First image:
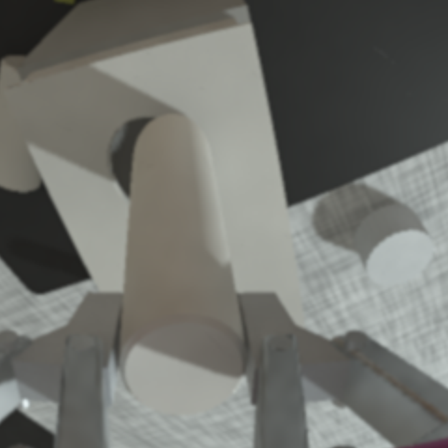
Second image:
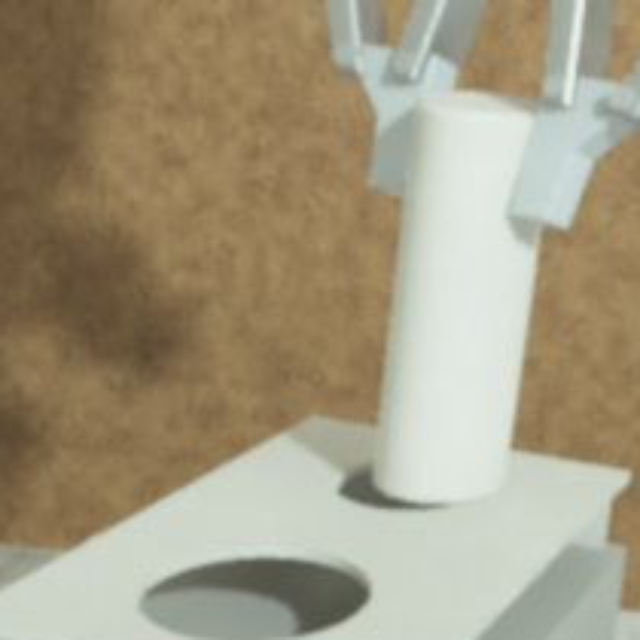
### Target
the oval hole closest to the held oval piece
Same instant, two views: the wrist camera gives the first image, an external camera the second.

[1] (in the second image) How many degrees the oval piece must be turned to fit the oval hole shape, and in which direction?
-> 15° counterclockwise
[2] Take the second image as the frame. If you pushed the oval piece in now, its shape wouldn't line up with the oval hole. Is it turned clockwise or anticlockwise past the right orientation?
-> It's turned clockwise past it.
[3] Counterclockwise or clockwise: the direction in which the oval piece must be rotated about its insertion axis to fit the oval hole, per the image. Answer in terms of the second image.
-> counterclockwise
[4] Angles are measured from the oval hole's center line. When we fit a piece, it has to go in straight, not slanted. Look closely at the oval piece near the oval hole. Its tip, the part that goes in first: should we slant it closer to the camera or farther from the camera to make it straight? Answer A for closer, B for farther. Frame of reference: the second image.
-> A
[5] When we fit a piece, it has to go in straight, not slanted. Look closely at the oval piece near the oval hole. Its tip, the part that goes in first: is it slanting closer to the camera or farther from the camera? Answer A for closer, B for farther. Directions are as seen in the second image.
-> B
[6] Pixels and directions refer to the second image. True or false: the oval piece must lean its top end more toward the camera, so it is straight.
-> False
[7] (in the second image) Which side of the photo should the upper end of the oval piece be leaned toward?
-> The left.
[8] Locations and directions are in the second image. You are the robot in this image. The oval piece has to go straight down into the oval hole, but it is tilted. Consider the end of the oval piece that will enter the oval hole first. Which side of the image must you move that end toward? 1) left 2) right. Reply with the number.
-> 2
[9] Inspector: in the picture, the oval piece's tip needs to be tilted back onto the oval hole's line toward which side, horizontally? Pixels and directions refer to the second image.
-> Right
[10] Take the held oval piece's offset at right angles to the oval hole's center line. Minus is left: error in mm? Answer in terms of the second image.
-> 7.4 mm
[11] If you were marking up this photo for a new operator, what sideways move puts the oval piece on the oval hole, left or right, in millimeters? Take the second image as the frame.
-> Left, 7.4 mm
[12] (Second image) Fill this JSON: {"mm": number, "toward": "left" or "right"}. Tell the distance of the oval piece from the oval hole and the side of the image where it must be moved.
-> {"mm": 7.4, "toward": "left"}
